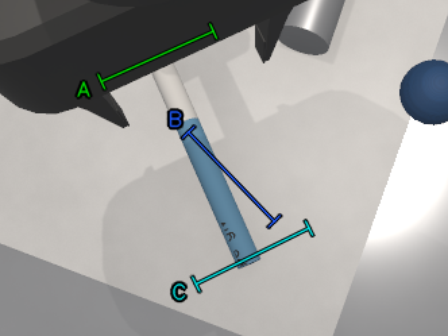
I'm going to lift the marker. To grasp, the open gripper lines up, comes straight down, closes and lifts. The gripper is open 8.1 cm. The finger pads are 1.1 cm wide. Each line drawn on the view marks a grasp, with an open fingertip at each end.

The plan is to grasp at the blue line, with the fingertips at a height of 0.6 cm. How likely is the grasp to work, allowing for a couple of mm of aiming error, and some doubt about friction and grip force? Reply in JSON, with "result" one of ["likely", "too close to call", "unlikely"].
{"result": "unlikely"}
